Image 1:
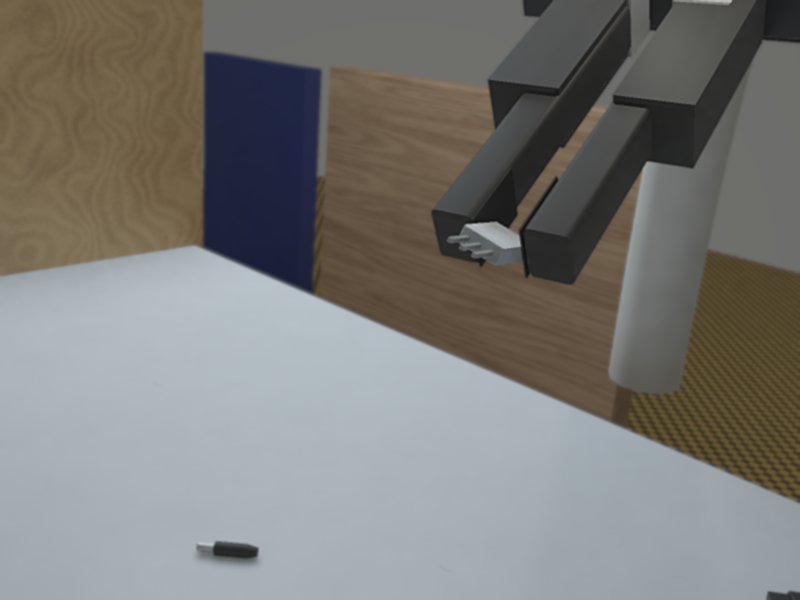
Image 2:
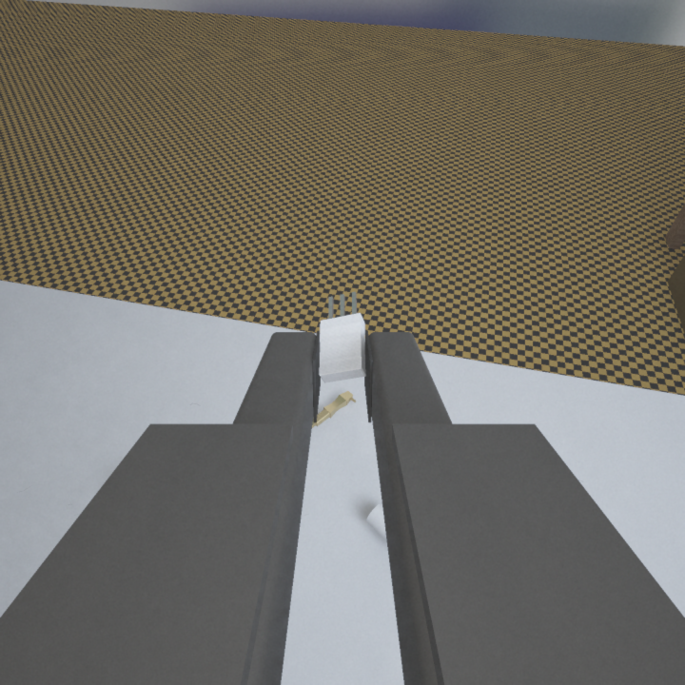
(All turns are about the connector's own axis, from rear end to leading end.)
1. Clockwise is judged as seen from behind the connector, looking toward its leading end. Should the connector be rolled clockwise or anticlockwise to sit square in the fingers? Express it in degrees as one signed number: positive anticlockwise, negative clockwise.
-18
